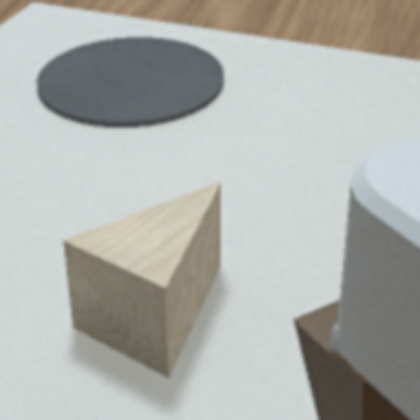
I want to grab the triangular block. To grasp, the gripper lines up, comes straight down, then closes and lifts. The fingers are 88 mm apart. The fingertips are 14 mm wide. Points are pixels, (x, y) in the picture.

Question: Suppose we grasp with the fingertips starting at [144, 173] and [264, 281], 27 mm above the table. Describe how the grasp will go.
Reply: It's held firmly, and lifts cleanly.
